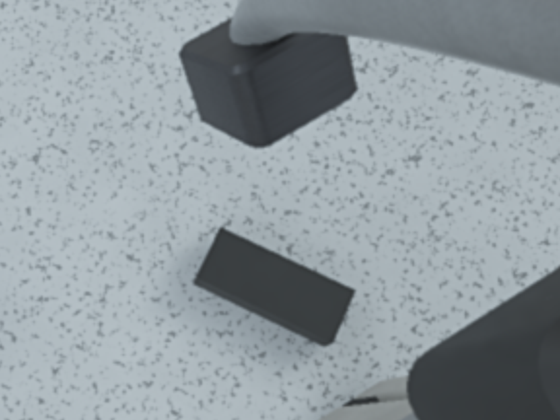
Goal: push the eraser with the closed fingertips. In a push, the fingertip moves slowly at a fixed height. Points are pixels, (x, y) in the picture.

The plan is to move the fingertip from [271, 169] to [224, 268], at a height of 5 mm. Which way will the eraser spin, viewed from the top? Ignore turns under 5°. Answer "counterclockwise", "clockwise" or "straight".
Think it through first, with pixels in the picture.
In the picture, it goes mostly down.
The center of mass is at [272, 287].
The push's line passes left of the center of mass.
Pushing down, left of the center of mass, turns it counterclockwise.
Answer: counterclockwise
